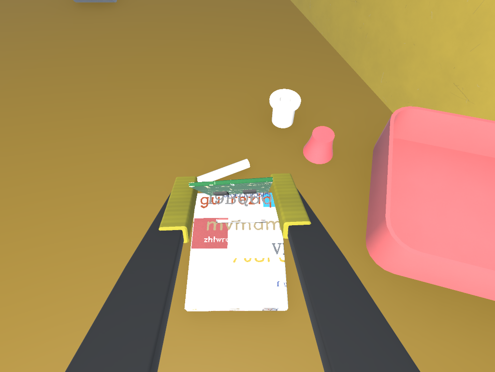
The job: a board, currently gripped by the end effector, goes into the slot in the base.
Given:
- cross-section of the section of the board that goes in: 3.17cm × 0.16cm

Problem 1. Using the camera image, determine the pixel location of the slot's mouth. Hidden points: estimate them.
x=241, y=220

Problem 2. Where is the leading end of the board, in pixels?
x=239, y=192

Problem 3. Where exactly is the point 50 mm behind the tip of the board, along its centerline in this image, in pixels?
x=230, y=182

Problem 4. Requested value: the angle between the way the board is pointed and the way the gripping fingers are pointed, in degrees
35°

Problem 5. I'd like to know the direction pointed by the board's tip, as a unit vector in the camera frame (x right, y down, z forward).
[0.03, 0.09, 1.00]

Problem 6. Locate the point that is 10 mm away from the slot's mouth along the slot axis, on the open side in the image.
x=240, y=213

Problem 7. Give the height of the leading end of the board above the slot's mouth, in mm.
38 mm

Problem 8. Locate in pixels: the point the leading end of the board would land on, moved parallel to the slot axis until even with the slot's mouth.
x=241, y=222

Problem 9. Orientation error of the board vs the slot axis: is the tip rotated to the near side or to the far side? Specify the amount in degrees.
far side, 26°

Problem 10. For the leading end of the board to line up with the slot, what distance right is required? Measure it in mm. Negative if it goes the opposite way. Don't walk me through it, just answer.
0

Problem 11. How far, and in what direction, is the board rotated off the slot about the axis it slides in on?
3 degrees counterclockwise

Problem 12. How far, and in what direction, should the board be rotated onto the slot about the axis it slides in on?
3 degrees clockwise

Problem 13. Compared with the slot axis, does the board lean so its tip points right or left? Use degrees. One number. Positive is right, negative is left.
3

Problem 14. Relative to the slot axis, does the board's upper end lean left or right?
left

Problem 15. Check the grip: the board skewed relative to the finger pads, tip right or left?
right
